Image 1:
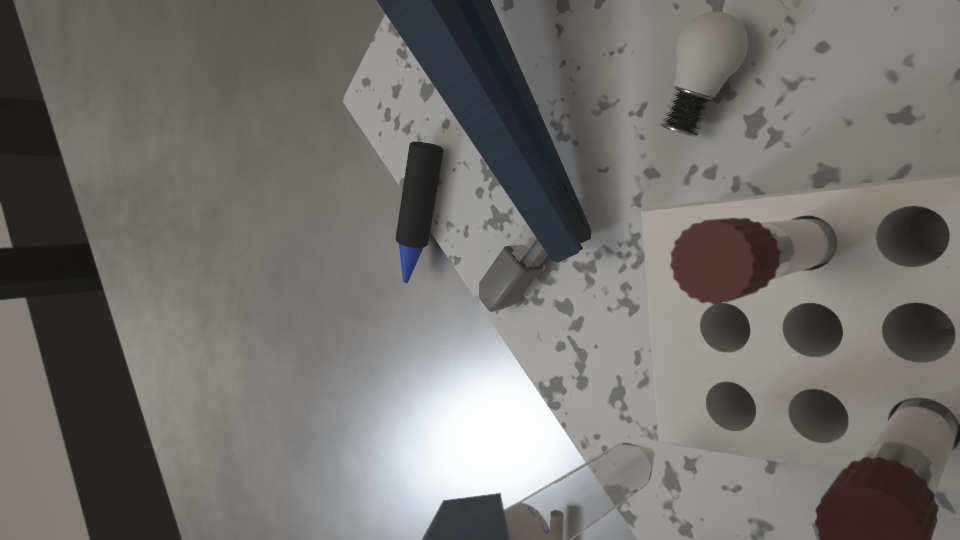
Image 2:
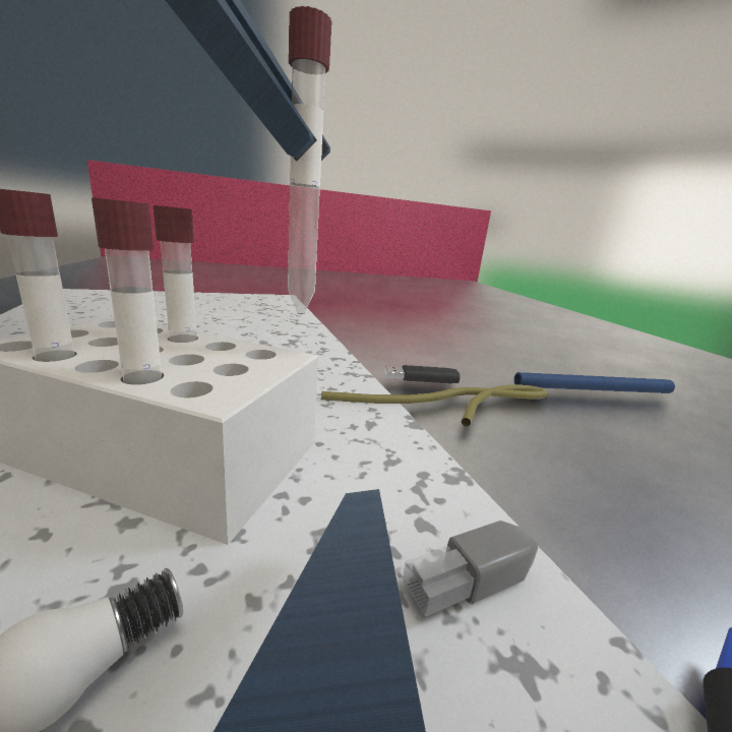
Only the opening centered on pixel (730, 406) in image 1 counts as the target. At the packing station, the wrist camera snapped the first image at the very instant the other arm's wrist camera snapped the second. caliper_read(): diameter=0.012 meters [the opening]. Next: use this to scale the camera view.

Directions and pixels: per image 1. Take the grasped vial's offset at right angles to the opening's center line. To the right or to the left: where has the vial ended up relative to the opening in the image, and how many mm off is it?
To the left, 11.9 mm
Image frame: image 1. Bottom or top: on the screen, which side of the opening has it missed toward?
bottom
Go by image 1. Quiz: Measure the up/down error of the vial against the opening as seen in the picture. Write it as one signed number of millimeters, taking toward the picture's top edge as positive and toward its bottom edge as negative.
-9.6 mm
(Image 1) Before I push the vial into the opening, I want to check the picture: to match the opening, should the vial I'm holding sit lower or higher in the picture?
higher
